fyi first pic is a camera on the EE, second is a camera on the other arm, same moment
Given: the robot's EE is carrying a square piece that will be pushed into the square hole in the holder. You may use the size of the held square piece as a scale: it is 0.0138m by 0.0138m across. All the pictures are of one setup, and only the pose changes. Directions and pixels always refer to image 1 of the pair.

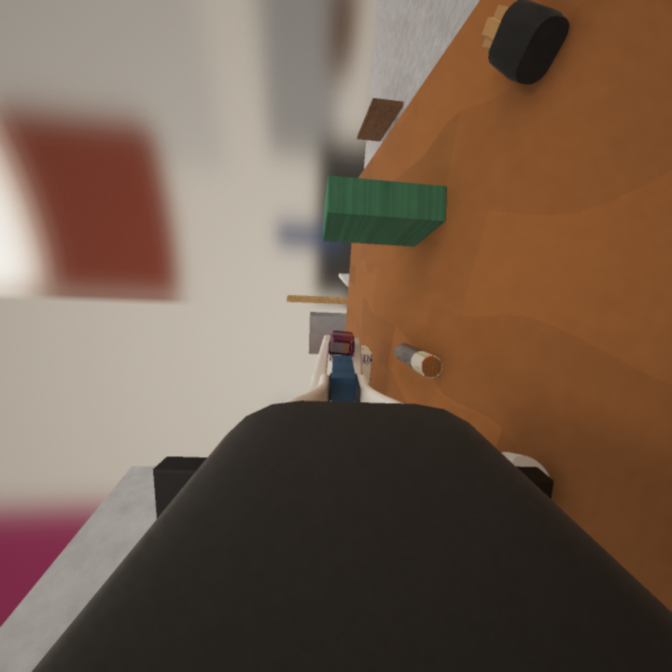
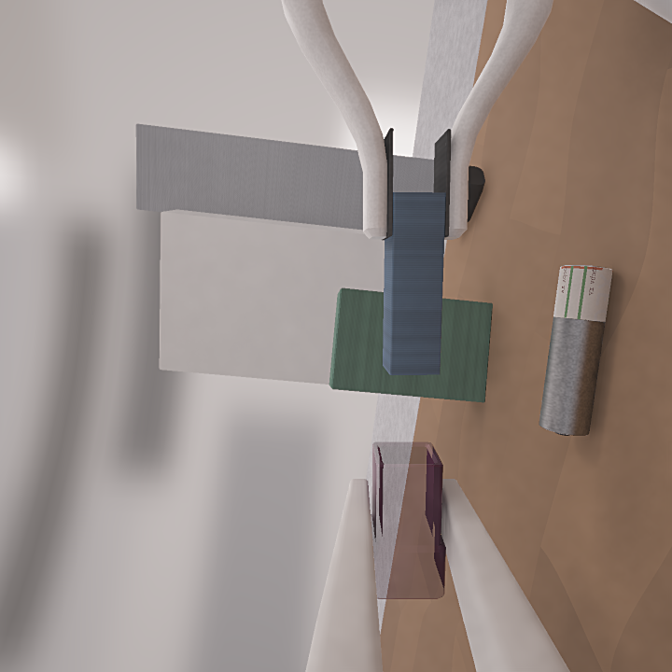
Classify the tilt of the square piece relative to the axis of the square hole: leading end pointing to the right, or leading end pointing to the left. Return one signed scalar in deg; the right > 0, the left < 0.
-0.1
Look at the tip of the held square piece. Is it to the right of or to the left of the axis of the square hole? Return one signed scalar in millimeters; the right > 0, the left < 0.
0
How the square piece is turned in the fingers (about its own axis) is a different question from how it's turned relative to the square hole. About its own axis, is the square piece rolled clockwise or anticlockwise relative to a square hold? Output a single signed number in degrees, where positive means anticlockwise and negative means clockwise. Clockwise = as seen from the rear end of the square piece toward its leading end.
0.0
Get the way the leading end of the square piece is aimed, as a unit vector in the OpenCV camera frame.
[0.01, -0.19, 0.98]

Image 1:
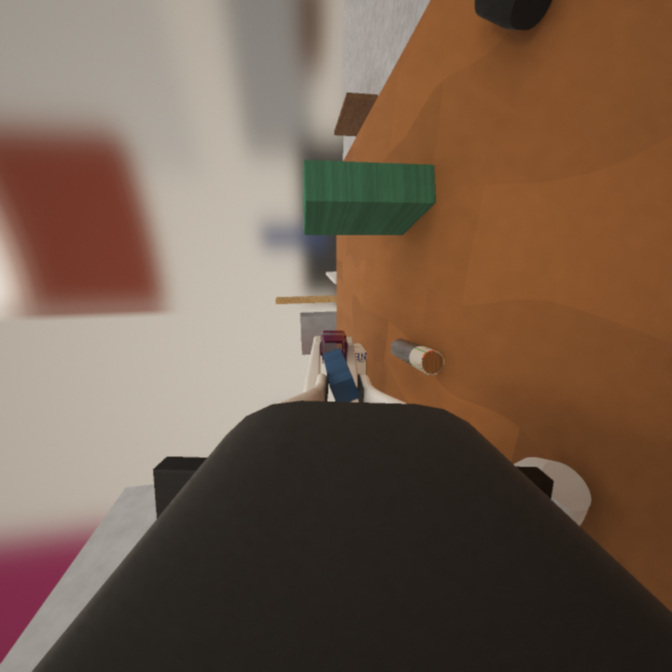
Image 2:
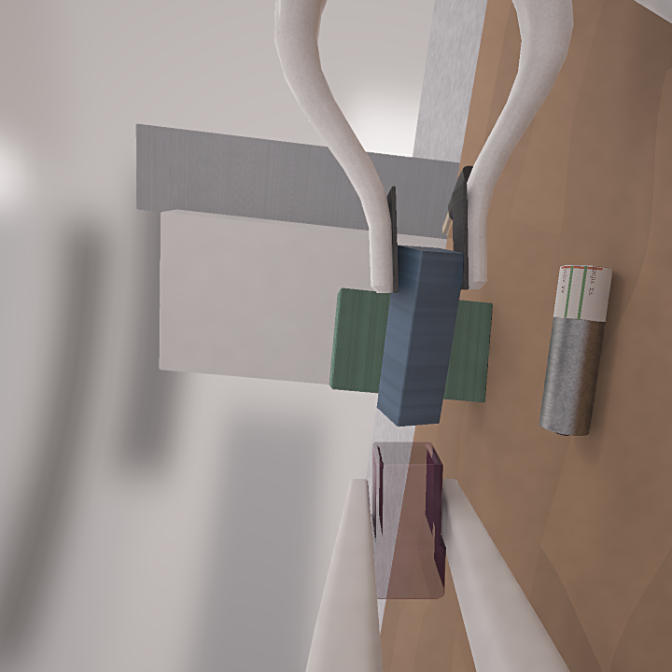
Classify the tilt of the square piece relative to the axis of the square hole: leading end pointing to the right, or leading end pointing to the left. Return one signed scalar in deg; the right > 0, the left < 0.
-5.4
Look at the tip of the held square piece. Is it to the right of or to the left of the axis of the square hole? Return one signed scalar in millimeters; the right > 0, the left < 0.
0
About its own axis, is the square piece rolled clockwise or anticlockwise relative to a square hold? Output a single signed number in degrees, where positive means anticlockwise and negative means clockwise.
21.1
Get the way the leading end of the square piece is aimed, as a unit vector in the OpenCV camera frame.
[-0.13, -0.30, 0.95]

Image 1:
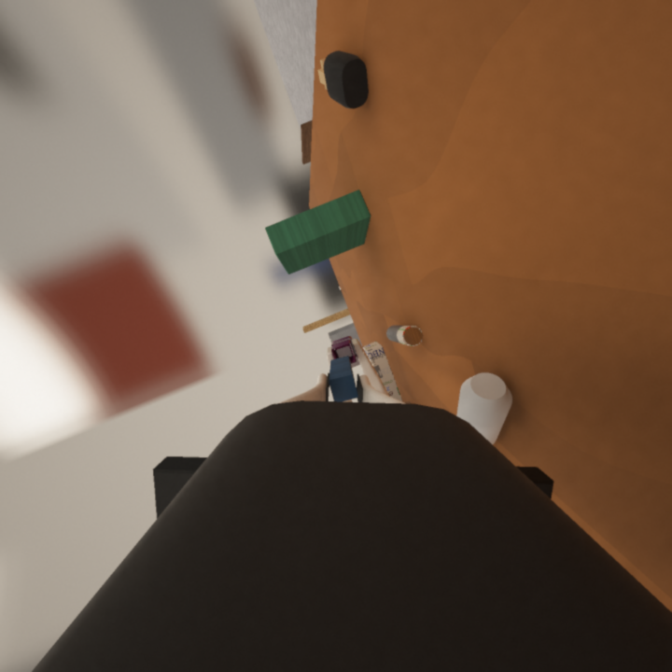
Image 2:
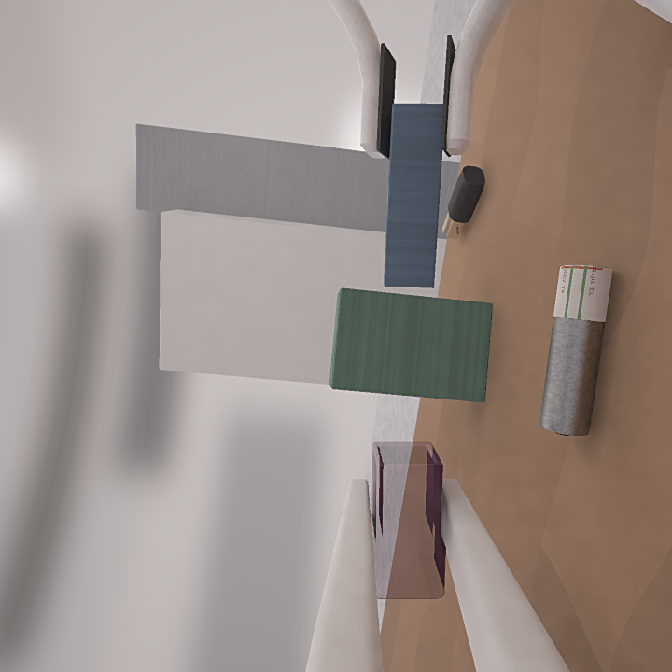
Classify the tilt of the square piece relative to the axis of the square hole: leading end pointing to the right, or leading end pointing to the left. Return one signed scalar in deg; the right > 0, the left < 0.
-2.1
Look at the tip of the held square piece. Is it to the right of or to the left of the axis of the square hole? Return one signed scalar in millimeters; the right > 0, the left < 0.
-1
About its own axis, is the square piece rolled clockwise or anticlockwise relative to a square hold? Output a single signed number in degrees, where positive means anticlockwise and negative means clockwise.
16.4
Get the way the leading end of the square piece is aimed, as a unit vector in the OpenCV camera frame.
[0.01, -0.14, 0.99]

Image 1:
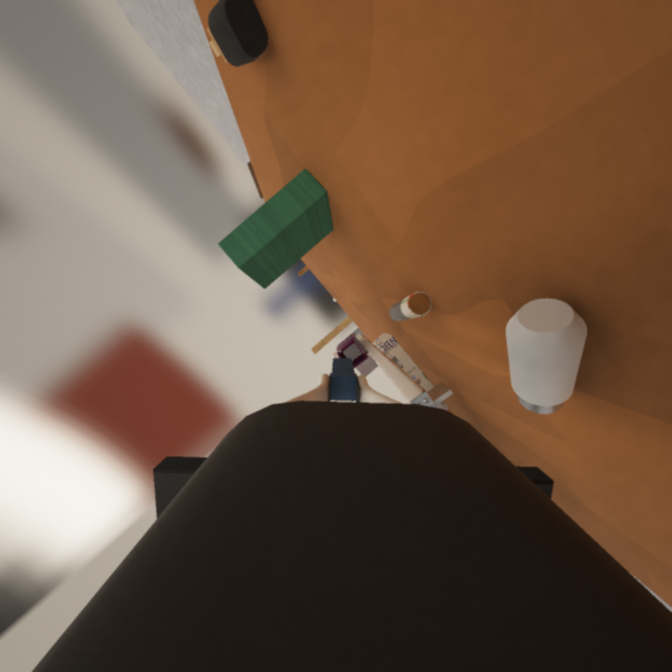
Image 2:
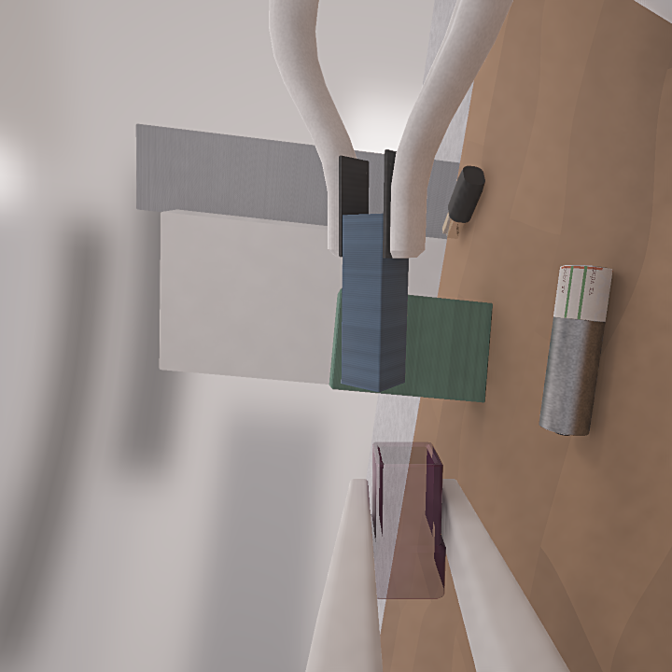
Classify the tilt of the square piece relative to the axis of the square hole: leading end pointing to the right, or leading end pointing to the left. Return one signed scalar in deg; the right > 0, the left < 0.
-1.7
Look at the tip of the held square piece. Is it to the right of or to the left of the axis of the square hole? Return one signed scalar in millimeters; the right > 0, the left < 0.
-8
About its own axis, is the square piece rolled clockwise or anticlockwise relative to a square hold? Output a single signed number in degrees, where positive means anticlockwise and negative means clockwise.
0.0
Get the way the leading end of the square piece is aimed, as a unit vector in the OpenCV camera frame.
[0.01, -0.13, 0.99]

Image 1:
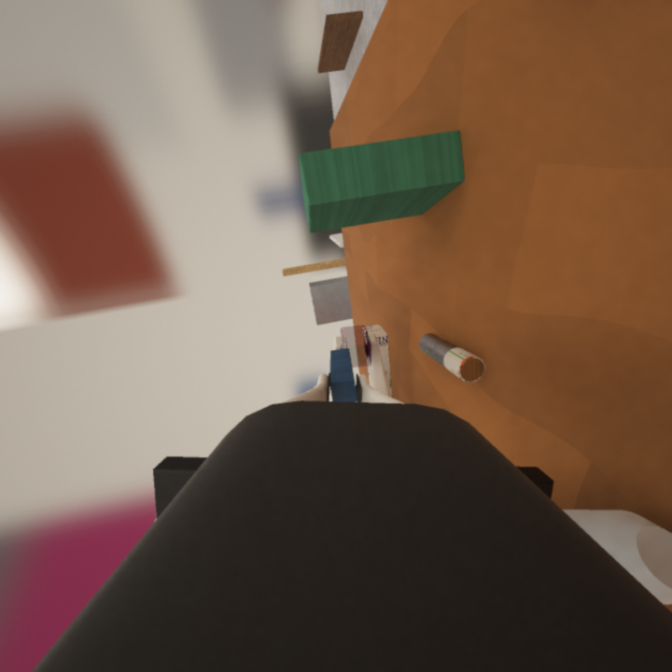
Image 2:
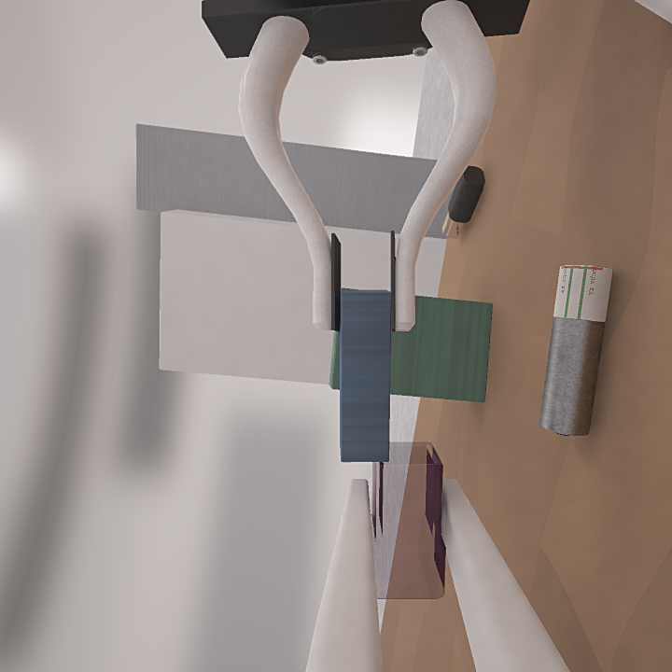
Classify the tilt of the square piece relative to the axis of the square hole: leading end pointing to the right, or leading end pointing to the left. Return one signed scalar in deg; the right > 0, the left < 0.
0.0
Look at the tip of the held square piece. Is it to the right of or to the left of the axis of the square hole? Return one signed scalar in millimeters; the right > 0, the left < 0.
-13
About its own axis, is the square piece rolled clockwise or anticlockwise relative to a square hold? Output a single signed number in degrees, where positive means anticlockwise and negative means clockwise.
8.9
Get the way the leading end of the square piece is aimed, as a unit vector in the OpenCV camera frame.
[-0.01, -0.32, 0.95]
